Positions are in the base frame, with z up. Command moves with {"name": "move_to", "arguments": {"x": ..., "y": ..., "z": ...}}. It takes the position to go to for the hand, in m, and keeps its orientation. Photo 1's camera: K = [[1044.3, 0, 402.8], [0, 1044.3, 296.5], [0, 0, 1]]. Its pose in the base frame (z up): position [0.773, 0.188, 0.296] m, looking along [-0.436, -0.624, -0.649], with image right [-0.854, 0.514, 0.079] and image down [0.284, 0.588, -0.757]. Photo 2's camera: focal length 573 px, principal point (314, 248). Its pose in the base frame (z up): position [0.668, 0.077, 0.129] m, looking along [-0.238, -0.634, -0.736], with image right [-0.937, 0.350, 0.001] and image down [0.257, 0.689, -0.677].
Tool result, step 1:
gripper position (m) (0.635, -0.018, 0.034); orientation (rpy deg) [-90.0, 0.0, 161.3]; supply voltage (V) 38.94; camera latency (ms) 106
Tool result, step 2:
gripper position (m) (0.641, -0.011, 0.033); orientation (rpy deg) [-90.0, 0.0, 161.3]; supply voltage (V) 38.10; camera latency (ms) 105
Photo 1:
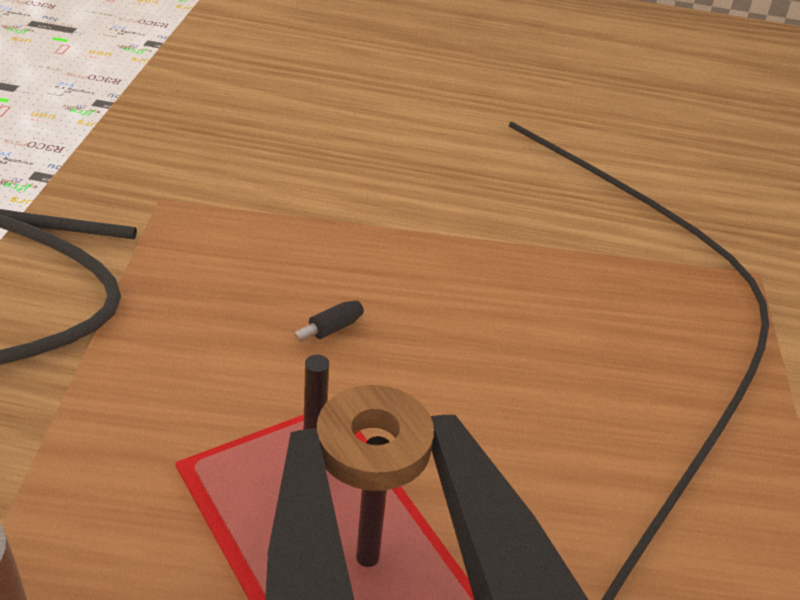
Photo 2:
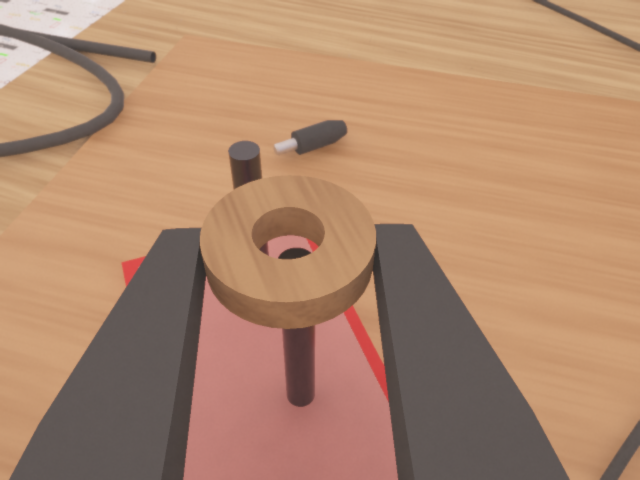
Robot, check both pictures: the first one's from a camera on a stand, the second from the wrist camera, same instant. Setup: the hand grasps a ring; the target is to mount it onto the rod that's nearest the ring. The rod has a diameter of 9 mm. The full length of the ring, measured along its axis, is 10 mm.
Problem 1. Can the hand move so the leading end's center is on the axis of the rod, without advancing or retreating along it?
{"name": "move_to", "arguments": {"x": 0.640, "y": -0.010, "z": 0.033}}
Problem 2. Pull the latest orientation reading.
[-90.0, 0.0, 161.3]
